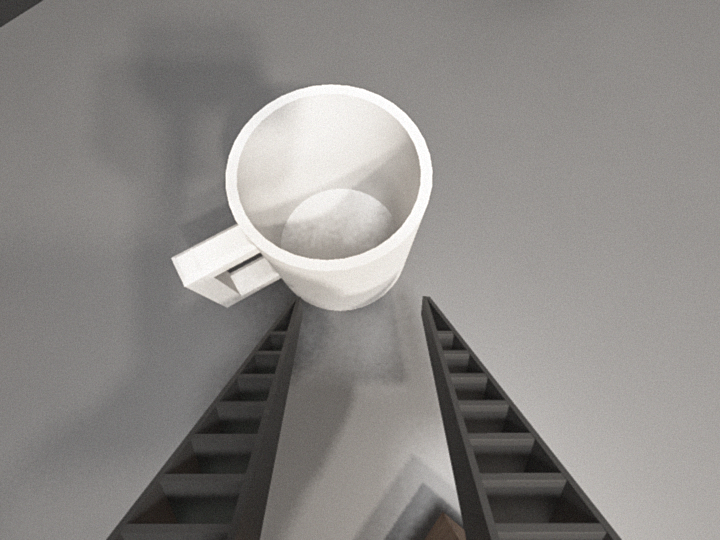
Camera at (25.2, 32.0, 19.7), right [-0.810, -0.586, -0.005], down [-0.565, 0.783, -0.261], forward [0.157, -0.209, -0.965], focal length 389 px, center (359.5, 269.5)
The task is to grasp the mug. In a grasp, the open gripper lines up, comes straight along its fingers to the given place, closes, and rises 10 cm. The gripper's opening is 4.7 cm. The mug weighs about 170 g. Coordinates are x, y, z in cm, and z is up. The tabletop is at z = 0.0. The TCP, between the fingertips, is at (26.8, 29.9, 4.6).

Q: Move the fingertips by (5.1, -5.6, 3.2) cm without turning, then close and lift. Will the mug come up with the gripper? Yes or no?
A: No

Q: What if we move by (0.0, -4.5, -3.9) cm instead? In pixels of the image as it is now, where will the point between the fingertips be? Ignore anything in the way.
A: (412, 248)
